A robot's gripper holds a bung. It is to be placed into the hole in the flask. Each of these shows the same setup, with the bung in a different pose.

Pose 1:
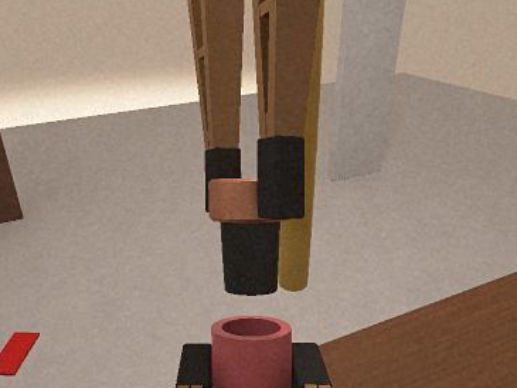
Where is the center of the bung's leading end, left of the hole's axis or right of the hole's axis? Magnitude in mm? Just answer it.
0.0 mm
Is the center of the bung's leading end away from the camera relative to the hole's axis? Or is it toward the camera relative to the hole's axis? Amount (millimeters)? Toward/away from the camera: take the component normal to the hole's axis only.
0.0 mm

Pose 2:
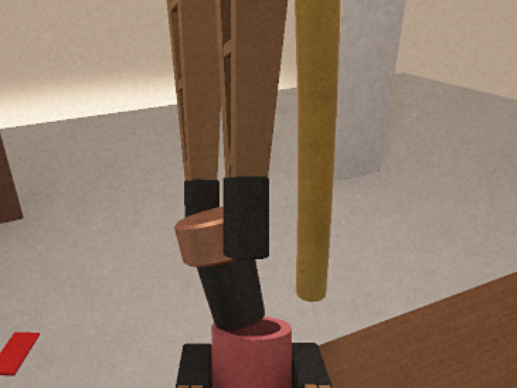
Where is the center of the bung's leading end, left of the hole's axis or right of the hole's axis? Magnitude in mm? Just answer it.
Left, 3.5 mm
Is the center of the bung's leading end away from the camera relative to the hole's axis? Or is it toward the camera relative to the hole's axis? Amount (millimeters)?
Away, 1.7 mm

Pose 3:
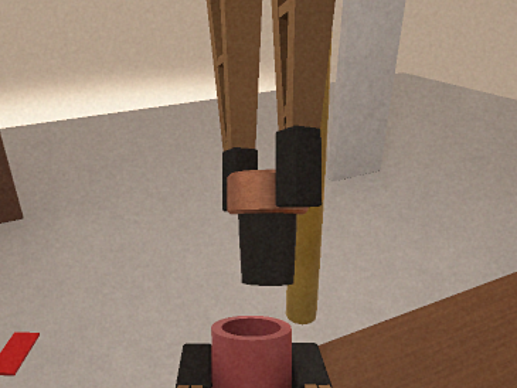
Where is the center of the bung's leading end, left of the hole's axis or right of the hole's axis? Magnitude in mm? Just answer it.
Right, 5.3 mm
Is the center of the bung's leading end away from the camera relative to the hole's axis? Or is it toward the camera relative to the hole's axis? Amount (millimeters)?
Away, 2.4 mm

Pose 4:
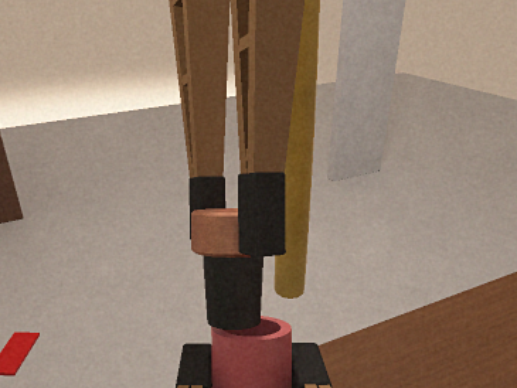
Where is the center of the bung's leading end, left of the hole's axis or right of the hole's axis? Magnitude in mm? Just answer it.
Left, 5.4 mm
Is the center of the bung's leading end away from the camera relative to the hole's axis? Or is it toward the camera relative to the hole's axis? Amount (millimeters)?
Toward, 2.2 mm

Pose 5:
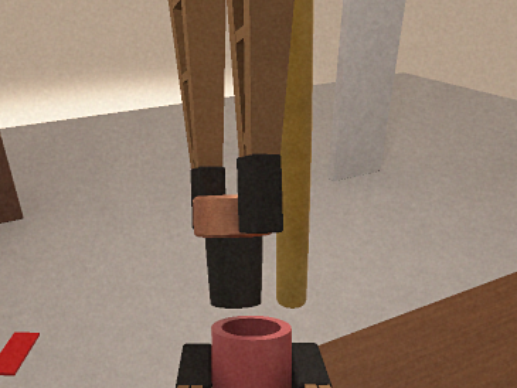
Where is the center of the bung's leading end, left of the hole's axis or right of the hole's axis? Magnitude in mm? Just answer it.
Left, 4.8 mm
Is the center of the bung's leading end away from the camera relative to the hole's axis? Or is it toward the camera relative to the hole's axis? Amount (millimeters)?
Away, 3.7 mm
